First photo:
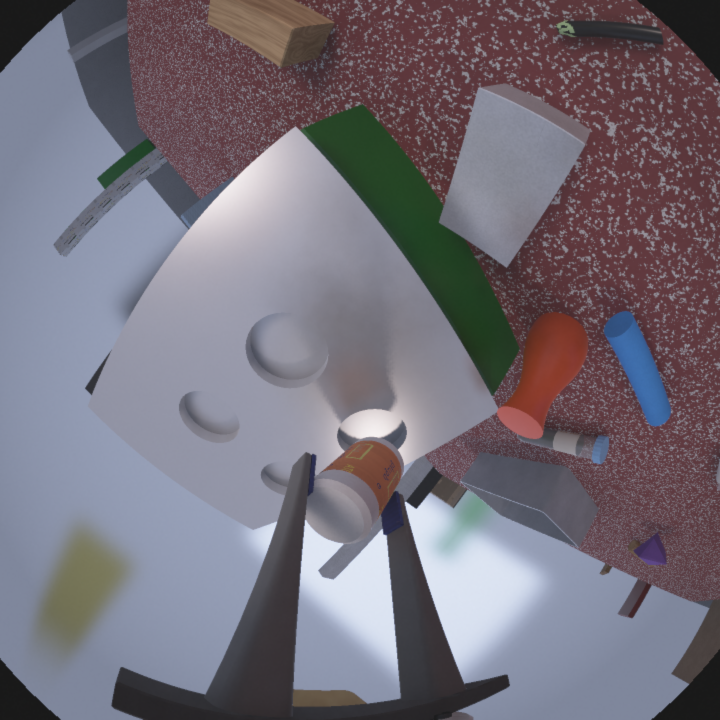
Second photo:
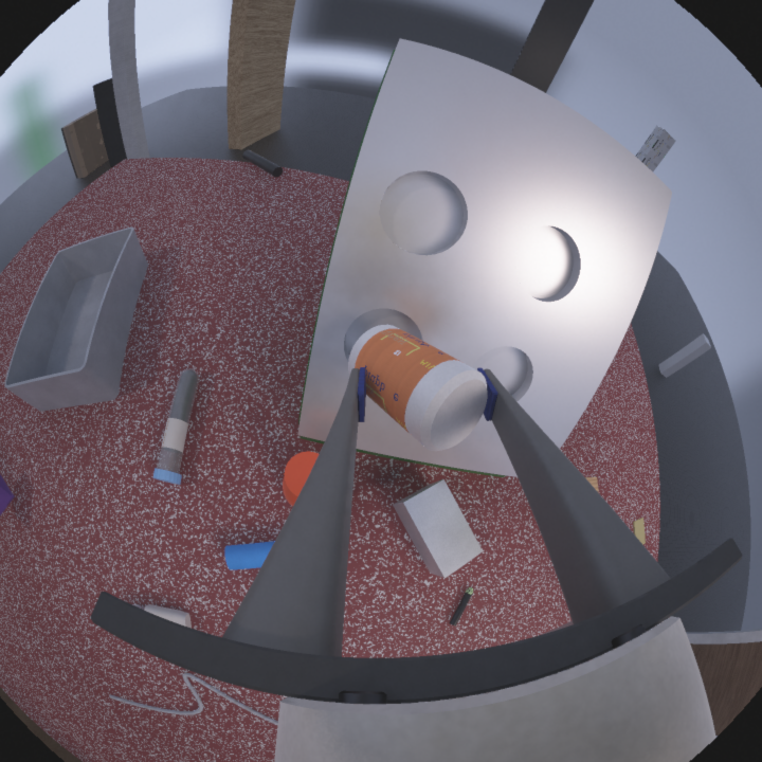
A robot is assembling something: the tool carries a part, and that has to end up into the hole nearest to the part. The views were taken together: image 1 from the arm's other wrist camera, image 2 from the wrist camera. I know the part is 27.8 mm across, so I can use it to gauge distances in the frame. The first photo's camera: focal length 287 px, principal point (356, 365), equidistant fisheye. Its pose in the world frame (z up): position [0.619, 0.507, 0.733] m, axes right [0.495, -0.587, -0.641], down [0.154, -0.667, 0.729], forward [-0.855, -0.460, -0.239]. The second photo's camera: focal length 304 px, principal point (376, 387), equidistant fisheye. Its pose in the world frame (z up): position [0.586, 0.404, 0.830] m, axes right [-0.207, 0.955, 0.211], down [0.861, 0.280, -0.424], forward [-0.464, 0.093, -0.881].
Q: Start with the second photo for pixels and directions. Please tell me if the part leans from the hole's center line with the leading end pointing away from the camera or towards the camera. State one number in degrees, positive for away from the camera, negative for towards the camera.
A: -2
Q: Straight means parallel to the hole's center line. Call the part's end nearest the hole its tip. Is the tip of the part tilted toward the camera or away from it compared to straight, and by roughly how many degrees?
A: Toward the camera, 2°
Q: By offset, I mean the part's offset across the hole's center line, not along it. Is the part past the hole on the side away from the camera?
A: No
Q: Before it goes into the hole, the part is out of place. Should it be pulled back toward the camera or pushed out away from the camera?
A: Pushed out
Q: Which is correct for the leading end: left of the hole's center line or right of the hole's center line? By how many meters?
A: Left, 0.0027 m
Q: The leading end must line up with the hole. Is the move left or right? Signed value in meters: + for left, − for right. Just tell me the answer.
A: -0.0027
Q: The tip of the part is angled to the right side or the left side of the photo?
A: It is angled to the left side.
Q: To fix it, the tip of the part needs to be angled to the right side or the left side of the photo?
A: It needs to be angled to the right side.
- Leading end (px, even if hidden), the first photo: (376, 462)
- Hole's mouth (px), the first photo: (372, 436)
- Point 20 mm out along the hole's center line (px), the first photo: (375, 466)
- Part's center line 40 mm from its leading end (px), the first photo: (338, 507)
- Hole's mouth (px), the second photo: (383, 347)
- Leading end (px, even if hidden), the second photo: (376, 356)
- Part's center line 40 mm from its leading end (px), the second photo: (447, 406)
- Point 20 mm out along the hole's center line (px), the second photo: (384, 366)
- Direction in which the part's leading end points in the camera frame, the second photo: [-0.54, -0.45, 0.72]
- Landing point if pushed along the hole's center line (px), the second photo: (377, 343)
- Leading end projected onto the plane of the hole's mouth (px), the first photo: (374, 440)
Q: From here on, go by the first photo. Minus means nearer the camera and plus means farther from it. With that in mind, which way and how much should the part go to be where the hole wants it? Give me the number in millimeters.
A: -3.2 mm
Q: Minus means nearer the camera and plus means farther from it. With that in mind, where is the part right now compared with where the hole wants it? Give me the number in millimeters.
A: +3.2 mm
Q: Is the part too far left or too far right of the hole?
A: right
